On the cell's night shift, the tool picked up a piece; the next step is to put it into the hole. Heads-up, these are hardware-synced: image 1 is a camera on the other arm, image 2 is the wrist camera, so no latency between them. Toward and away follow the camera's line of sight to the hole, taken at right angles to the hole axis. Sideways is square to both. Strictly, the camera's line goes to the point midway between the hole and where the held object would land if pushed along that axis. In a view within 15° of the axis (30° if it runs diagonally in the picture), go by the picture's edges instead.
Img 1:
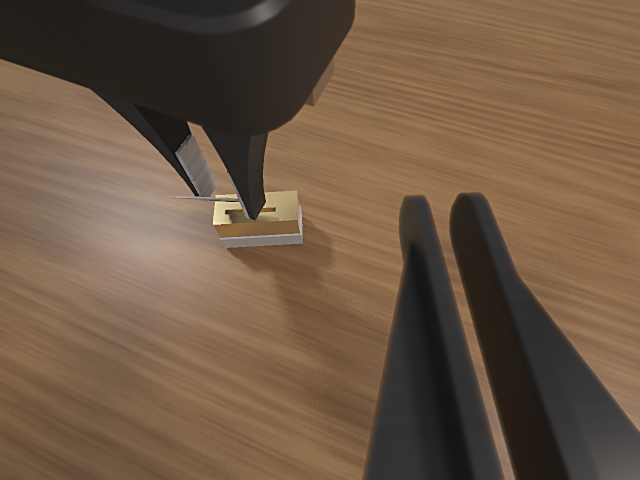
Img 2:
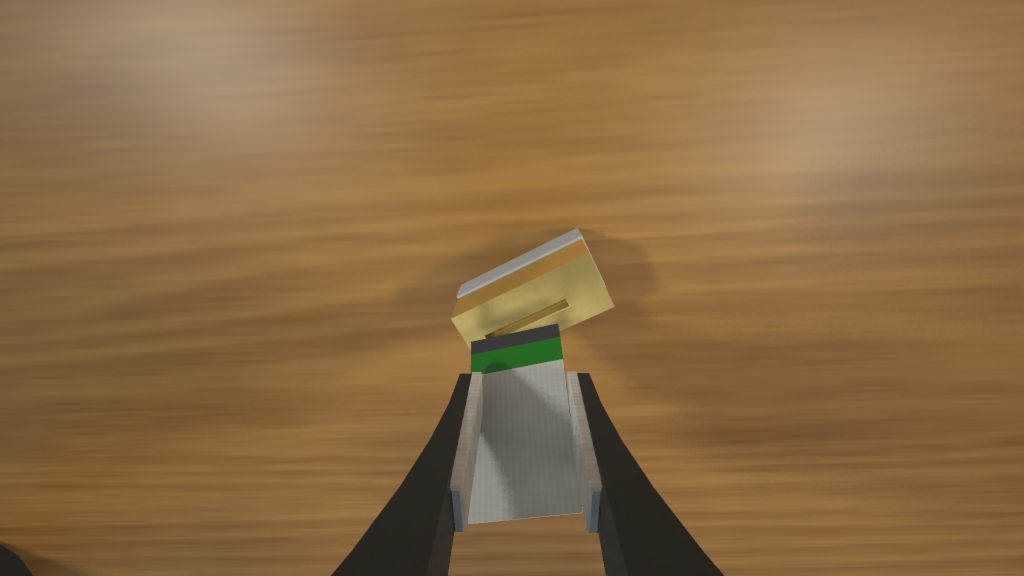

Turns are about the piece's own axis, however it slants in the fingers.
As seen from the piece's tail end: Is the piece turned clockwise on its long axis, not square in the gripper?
no
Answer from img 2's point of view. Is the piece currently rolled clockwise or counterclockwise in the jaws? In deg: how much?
counterclockwise, 17 deg
